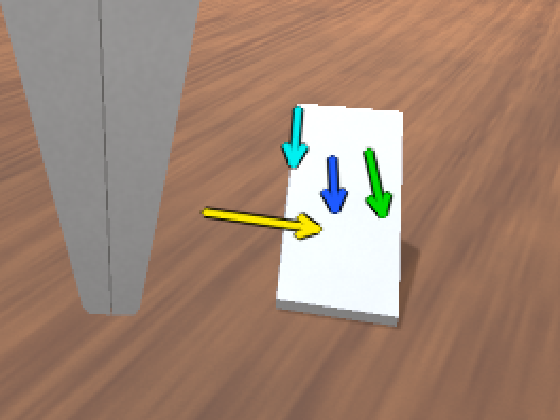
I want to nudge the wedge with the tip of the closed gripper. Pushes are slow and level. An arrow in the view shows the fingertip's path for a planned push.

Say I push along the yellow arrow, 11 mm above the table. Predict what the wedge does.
It slides, and turns counterclockwise by about 15° (seen from above).
